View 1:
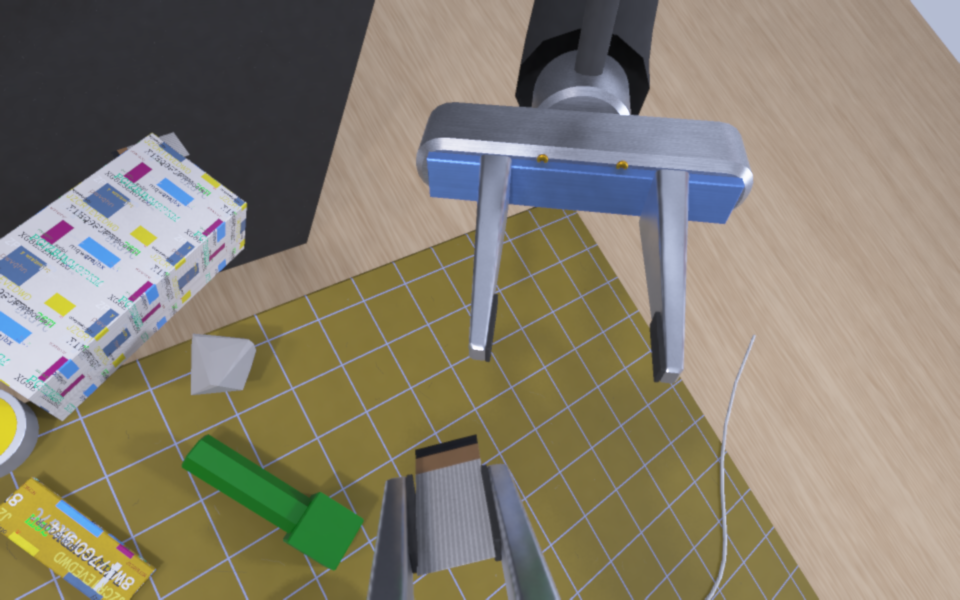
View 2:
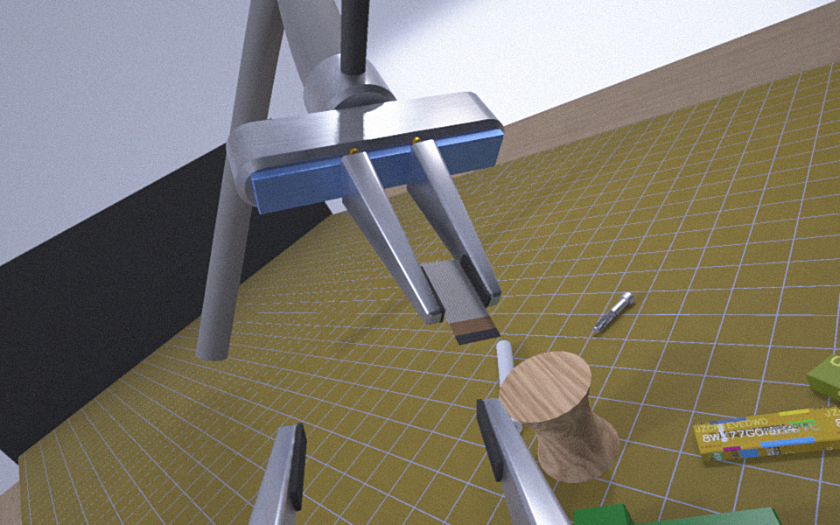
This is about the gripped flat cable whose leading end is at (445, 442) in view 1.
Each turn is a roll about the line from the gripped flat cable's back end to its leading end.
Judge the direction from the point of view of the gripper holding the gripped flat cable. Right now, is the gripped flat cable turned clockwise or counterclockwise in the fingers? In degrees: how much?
Counterclockwise, 11°

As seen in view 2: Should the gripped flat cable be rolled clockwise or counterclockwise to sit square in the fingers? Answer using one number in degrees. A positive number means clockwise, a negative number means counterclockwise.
-11
